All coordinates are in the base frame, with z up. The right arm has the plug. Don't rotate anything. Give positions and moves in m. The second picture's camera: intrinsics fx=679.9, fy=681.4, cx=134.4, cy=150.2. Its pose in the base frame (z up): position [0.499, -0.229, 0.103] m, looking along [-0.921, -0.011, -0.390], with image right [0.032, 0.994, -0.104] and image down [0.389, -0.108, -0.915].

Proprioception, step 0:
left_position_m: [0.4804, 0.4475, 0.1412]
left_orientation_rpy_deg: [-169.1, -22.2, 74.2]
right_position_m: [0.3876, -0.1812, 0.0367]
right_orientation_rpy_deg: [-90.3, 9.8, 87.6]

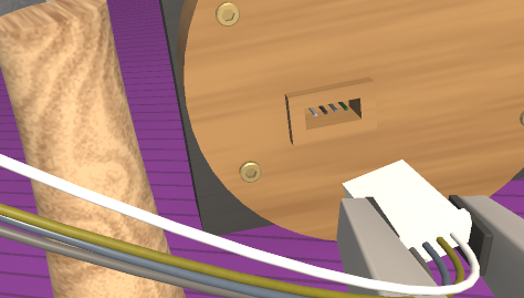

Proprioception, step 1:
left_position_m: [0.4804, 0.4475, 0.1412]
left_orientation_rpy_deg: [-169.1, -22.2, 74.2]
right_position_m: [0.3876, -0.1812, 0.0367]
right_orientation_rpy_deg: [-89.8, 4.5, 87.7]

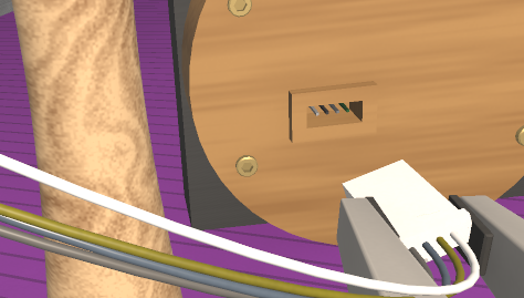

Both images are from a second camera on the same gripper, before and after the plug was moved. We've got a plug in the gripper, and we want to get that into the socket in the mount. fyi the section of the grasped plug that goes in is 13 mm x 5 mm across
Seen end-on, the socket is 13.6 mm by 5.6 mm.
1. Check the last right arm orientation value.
[-89.8, 4.5, 87.7]
